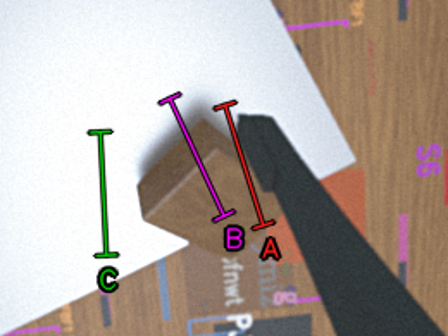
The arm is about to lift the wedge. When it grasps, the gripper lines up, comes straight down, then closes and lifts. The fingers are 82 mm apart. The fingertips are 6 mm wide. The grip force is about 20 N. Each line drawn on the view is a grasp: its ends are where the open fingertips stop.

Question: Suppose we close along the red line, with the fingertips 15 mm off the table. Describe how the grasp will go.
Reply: It slips out of the fingers as they lift.
